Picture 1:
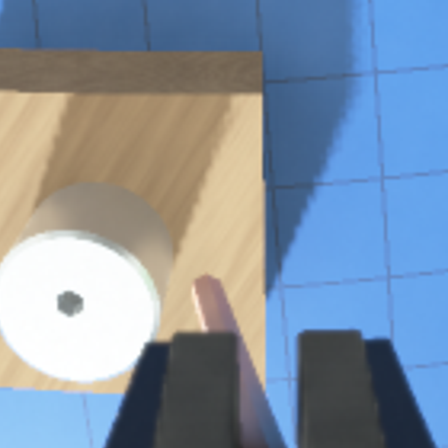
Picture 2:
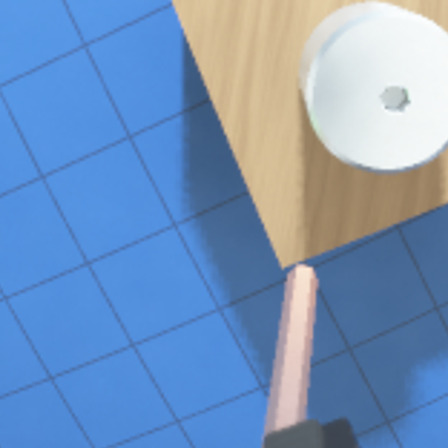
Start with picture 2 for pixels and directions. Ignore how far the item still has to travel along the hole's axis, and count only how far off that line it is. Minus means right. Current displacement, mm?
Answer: 20 mm

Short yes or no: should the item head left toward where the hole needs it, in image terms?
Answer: No

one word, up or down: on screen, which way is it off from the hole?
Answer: down

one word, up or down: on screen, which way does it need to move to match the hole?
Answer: up

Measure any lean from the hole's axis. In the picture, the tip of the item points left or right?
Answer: right

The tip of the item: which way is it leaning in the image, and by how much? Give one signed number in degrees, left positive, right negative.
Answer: -6°

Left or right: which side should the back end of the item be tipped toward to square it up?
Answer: Right

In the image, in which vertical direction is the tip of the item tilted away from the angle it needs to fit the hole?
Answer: Up

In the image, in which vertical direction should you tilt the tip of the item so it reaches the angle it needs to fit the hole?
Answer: Down

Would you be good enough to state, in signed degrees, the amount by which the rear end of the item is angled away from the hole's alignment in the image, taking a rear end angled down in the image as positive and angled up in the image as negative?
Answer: +8°
